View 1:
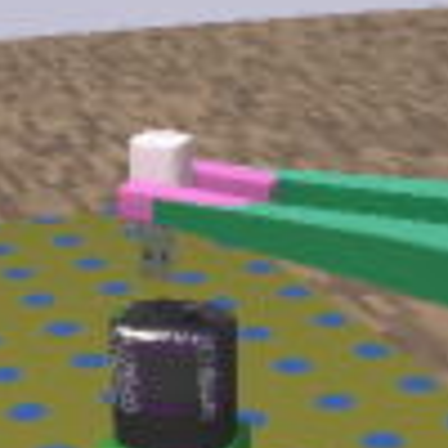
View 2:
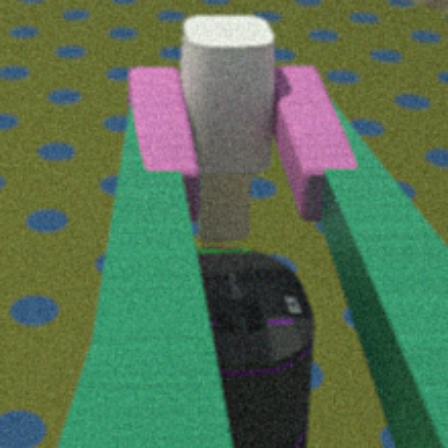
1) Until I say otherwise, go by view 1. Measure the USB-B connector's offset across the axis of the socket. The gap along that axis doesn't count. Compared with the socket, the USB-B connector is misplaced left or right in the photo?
Left
